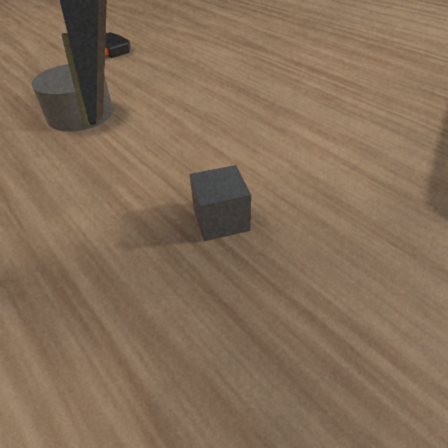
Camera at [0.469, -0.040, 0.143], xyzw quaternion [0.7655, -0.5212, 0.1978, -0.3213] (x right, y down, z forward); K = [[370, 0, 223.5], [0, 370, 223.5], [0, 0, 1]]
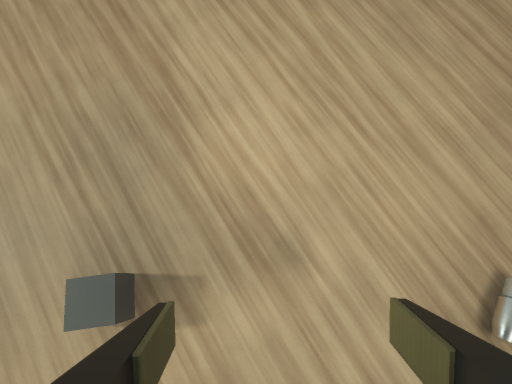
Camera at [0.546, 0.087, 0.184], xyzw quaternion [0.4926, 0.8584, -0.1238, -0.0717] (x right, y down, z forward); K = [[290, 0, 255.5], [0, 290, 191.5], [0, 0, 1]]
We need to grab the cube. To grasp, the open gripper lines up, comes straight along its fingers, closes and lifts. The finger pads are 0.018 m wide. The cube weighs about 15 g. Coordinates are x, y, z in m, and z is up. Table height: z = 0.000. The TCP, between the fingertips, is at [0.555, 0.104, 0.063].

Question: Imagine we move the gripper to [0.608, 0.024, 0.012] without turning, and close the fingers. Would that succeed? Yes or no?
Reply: Yes

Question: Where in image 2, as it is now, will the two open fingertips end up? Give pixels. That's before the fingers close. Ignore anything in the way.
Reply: [23, 320] and [173, 318]

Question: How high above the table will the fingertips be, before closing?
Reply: 0.012 m

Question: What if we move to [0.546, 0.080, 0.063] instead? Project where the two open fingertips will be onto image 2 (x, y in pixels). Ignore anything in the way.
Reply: [136, 269] and [340, 266]

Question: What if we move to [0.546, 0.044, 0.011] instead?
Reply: [123, 240] and [261, 238]

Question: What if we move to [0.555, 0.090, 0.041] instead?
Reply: [163, 299] and [340, 296]

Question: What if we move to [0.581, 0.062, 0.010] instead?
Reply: [110, 311] and [257, 309]
